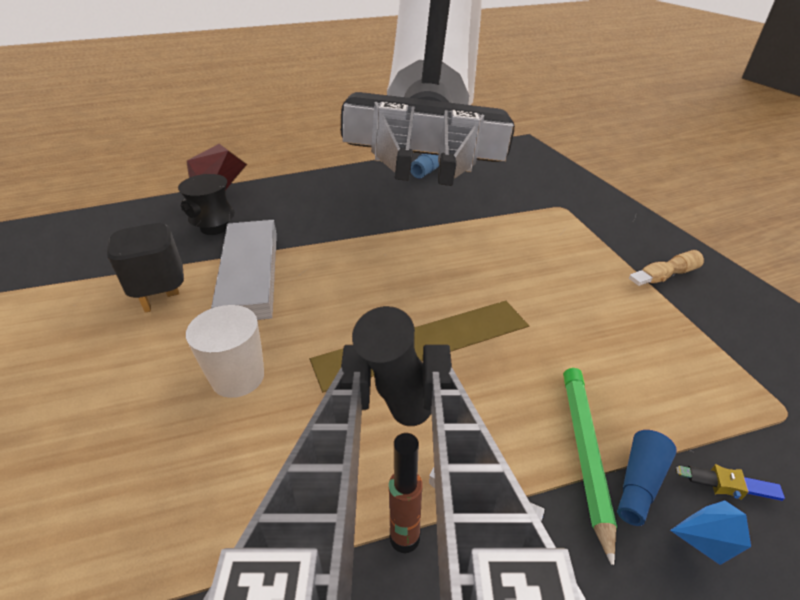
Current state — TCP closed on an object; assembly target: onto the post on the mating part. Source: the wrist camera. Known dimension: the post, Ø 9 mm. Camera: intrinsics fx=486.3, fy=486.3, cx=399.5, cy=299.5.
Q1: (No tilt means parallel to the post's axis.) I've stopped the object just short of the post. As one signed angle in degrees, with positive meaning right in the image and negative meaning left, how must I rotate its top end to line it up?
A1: 9°
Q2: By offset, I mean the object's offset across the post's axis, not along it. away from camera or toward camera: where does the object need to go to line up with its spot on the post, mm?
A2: toward camera, 8.2 mm
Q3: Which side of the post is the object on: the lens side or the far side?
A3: the far side
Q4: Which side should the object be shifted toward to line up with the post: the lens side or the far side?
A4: the lens side
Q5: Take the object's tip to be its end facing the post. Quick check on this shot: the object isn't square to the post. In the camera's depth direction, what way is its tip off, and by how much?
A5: Away from the camera, 17°
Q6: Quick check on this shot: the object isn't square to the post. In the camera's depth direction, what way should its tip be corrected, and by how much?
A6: Toward the camera, 17°
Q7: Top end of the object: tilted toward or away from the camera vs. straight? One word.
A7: toward
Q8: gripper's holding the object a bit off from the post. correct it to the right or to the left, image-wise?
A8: to the left
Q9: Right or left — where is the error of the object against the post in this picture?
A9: Right
